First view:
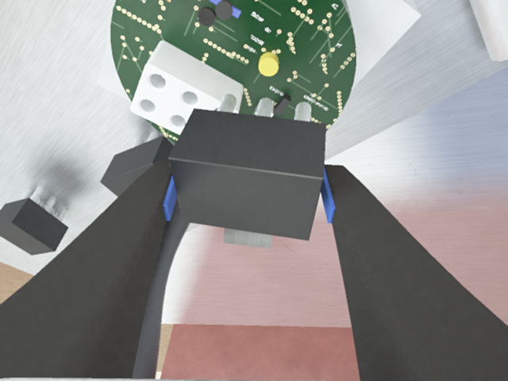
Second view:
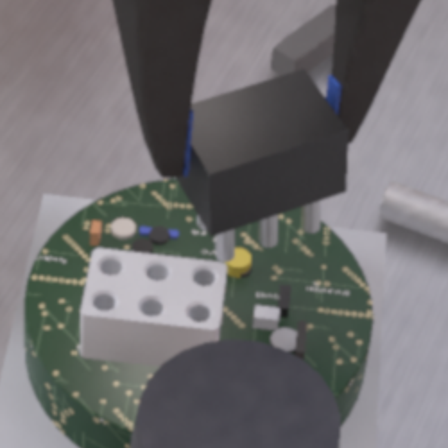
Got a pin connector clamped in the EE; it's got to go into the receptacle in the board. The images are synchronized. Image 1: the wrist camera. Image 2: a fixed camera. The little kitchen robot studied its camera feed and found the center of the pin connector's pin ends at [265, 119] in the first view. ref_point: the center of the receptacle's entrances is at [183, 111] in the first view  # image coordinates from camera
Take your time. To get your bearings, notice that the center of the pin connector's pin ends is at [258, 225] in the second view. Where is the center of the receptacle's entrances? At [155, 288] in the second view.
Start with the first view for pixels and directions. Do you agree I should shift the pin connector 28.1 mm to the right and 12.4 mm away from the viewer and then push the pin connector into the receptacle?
Not yet. That move goes the wrong way. Tilt the pin connector's tail end 5 deg to the right, pivoting on its leading end. Turn it 29 deg clockwise, as seen from its tail end. Move the pin connector 28.1 mm to the left and 12.4 mm away from the viewer. Then push it straight in.
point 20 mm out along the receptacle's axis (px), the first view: [169, 148]
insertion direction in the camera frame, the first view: [0.10, -0.75, 0.65]
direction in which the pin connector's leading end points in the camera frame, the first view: [0.17, -0.72, 0.67]
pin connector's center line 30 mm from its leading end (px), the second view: [258, 141]
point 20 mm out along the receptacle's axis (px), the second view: [158, 234]
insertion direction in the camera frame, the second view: [-0.08, 0.74, 0.67]
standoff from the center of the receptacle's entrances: 7.5 mm
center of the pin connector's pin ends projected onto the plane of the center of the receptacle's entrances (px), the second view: [256, 244]
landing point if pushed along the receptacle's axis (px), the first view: [267, 106]
